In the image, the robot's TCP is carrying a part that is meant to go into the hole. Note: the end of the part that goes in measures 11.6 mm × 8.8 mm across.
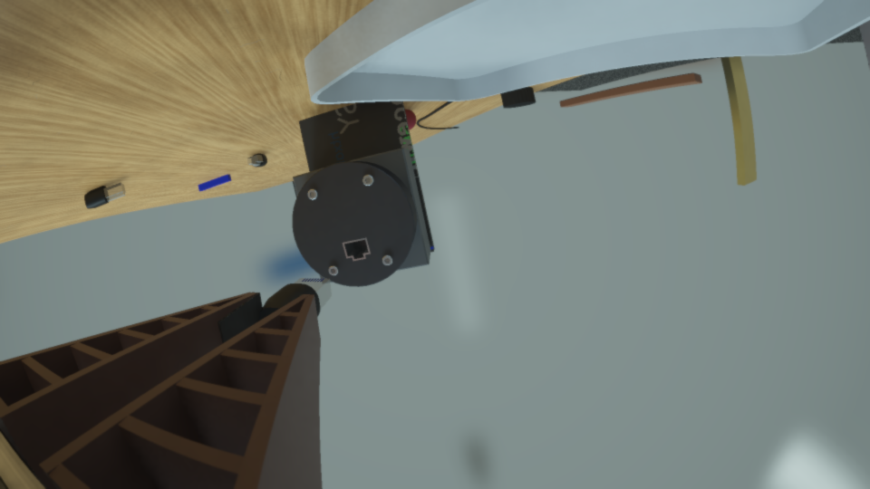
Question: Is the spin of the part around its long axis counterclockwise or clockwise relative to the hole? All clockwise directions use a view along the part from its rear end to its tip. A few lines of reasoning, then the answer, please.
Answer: Across its tip, its midline runs from (314, 275) to (317, 298)
Matched to the hole, that would run from (312, 275) to (319, 298)
So it's rolled about 11° clockwise
Answer: clockwise
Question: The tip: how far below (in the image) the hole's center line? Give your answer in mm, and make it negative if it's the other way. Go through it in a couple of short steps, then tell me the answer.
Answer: Tip at (316, 286), hole at (356, 248)
Gap along the axis ≈ 63.8 mm
Pushed straight in, it lands at (357, 242)
Its miss has a component of 5.8 px up in the image
Scale that way ≈ 1.79 px/mm
Offset = 5.8 / 1.79 = 3.2 mm
Answer: -3.2
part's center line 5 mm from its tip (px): (311, 291)
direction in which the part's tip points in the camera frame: [0.01, -0.20, 0.98]
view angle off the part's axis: 28 degrees
